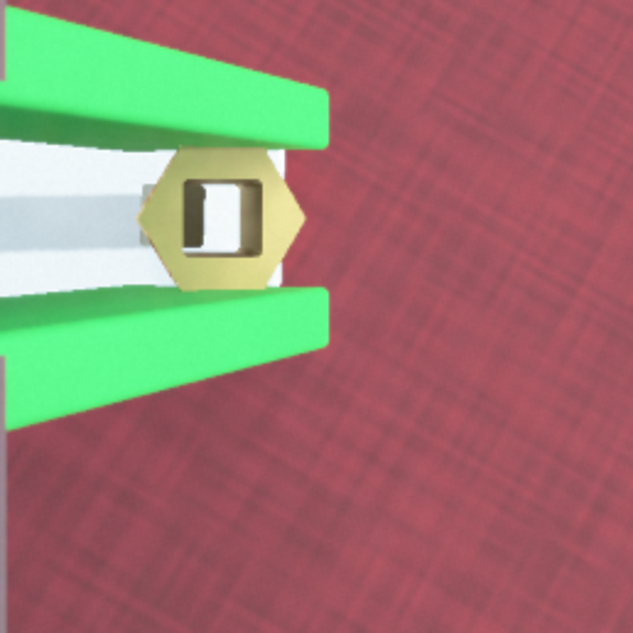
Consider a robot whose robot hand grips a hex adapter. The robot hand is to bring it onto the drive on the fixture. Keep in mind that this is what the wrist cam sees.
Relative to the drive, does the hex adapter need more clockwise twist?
Yes.
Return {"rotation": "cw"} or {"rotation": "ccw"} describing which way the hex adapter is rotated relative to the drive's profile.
{"rotation": "ccw"}
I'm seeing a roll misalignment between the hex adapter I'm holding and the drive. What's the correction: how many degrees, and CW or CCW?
2° CW
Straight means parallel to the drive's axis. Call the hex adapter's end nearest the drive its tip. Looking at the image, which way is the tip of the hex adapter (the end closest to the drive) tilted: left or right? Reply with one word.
left
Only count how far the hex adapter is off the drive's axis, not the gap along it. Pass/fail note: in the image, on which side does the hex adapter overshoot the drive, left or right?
Right
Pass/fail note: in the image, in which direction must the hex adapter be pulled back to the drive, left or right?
Left
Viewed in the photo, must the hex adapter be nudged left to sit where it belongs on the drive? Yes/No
Yes
